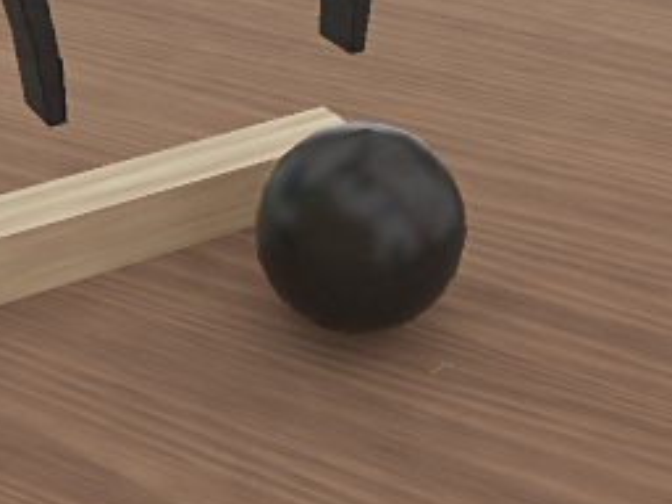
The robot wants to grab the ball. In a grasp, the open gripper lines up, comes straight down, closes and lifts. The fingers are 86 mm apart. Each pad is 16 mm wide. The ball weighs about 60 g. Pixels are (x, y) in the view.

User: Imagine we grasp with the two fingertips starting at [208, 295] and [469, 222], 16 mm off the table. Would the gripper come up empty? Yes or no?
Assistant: No
